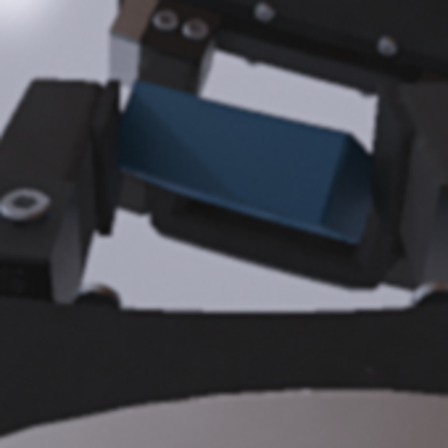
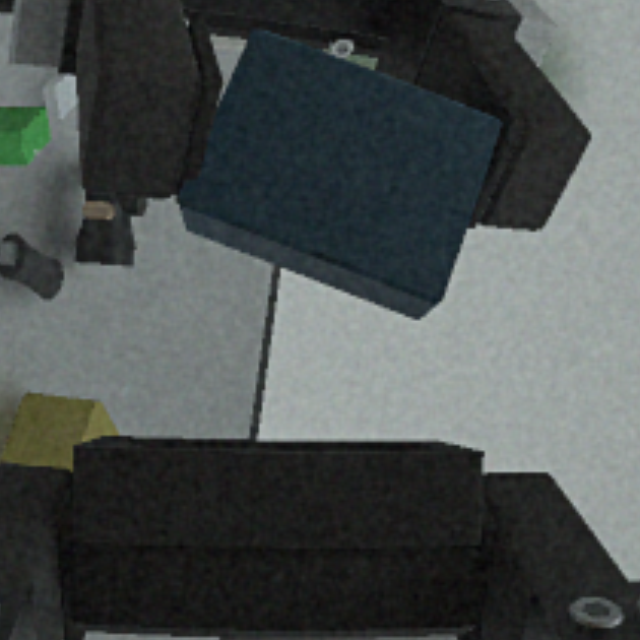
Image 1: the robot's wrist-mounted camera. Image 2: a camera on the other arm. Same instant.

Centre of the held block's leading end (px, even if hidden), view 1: [274, 180]
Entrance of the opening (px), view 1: [281, 200]
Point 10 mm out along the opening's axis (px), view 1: [285, 194]
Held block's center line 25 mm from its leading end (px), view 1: [228, 154]
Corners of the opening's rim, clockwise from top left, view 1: [205, 139], [378, 188], [359, 260], [181, 209]
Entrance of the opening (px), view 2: [276, 445]
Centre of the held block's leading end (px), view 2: [304, 265]
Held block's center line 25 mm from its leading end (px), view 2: [363, 112]
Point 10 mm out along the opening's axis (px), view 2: [277, 373]
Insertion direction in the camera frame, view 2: [-0.02, 0.99, -0.13]
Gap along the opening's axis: 2.52 cm
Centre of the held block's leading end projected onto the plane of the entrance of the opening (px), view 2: [301, 445]
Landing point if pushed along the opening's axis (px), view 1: [265, 196]
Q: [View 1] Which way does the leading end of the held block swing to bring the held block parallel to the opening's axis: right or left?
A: Left
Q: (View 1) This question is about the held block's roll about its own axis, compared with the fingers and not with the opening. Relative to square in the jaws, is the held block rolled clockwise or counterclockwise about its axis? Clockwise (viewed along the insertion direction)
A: Clockwise
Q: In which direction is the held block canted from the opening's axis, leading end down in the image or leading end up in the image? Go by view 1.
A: Down
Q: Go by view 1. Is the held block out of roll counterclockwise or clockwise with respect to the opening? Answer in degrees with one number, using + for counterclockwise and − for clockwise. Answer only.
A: -1
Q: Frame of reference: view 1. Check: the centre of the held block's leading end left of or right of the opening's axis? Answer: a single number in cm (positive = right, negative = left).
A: -0.34
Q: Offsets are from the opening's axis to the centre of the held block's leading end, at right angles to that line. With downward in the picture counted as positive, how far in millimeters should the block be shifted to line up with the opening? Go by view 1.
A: +0.9 mm
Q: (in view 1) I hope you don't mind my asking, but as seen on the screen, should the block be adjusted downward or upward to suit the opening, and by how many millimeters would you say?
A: Downward, 0.9 mm
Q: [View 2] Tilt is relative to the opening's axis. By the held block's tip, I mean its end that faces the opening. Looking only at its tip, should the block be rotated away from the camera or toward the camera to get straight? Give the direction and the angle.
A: Away from the camera, 6°
